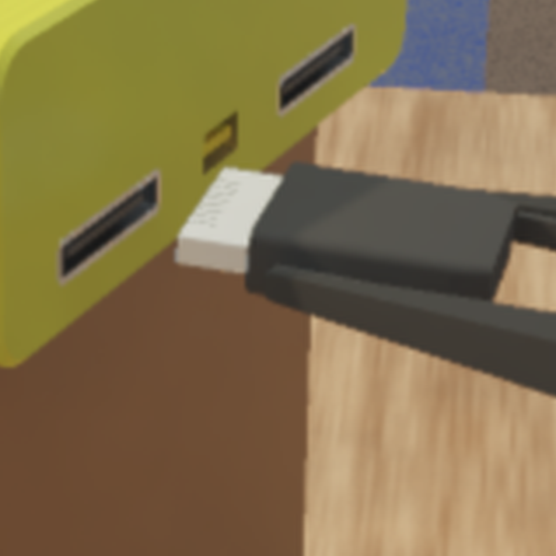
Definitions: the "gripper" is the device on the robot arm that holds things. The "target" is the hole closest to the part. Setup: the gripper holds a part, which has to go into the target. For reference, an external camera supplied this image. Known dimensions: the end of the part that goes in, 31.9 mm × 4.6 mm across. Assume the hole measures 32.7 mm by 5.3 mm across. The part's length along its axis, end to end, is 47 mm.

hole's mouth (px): [110, 225]
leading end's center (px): [200, 214]
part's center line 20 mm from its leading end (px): [329, 234]
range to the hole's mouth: 47.3 cm
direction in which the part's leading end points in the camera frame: [-0.98, -0.16, 0.09]
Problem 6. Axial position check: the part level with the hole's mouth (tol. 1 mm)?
no
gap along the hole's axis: 13.3 mm
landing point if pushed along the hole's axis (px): [121, 198]
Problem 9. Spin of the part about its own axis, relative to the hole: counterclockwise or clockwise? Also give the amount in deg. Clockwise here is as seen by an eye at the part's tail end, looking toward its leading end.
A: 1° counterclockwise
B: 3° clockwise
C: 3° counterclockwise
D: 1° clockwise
B
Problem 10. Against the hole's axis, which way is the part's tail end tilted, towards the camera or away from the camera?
away
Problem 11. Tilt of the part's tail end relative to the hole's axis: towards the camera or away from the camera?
away
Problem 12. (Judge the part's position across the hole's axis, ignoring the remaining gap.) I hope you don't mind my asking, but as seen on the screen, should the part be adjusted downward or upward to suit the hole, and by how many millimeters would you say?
Downward, 4.4 mm
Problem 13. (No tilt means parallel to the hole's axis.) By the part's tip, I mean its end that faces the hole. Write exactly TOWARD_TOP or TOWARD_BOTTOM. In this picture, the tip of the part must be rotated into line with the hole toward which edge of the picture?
TOWARD_TOP
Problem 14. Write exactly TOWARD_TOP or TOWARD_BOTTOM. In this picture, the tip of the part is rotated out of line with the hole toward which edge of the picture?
TOWARD_BOTTOM
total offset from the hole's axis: 4.9 mm
